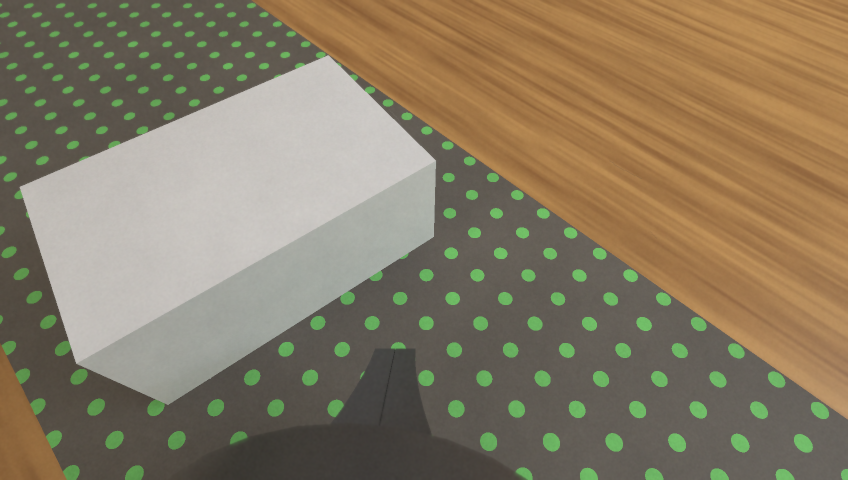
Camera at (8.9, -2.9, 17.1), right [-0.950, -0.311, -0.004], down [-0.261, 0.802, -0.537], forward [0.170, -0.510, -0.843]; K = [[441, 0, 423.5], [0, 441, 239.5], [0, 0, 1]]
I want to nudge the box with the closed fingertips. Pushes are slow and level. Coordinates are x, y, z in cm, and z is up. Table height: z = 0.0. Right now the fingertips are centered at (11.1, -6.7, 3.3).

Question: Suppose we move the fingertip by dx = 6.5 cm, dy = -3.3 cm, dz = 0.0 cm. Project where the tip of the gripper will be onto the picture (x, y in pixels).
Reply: (265, 224)

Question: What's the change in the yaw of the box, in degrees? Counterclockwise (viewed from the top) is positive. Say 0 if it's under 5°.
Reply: 0

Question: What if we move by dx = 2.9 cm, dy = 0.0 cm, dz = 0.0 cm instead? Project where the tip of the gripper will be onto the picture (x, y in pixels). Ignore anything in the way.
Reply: (313, 333)

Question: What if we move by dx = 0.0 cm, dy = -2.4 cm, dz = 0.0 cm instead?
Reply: (420, 293)

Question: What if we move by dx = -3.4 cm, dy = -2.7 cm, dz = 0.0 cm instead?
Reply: (518, 316)

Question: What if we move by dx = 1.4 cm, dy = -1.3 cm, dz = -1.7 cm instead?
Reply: (374, 329)

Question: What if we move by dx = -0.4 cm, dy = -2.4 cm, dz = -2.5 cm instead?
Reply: (430, 324)
